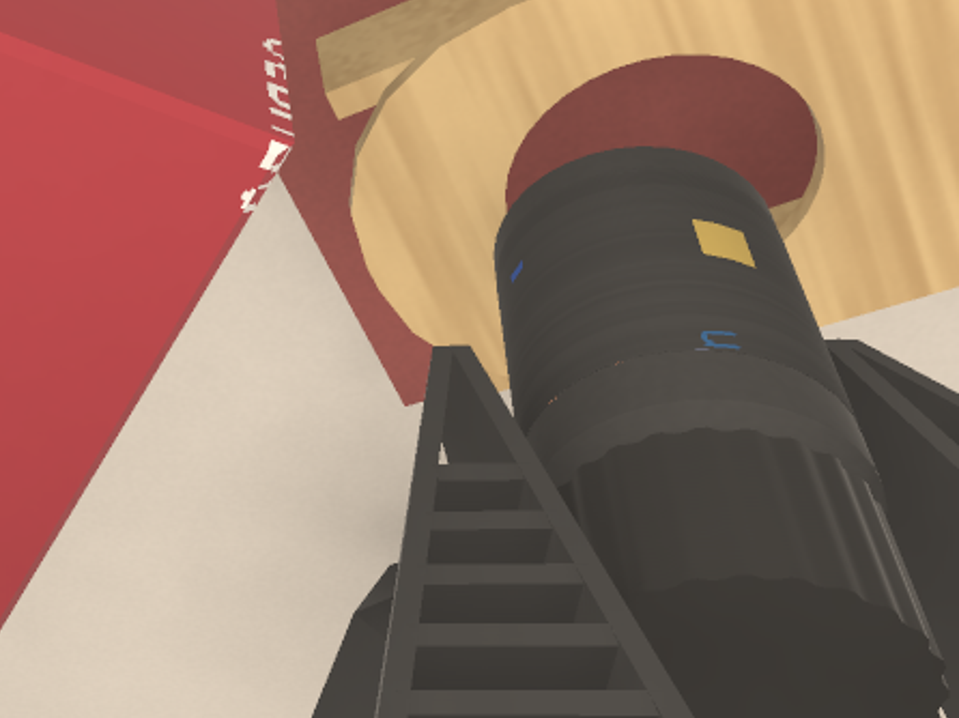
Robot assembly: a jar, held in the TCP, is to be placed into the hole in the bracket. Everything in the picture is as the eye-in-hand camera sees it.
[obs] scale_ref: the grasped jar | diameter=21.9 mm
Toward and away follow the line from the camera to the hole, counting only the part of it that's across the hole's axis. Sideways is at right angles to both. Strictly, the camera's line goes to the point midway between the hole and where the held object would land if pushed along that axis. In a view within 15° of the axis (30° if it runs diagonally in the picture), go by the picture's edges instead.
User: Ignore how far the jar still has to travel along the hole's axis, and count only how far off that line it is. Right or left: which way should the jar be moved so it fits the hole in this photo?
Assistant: right
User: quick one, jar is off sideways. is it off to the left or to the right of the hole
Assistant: to the left
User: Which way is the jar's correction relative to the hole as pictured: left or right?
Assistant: Right
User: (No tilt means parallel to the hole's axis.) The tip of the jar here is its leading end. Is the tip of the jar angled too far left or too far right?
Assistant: Too far right
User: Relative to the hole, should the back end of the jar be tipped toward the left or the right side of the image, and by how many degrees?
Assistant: Toward the right side, 5 degrees
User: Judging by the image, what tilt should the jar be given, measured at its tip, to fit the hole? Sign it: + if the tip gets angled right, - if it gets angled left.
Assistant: -5°
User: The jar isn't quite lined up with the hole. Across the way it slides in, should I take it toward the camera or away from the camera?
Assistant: toward
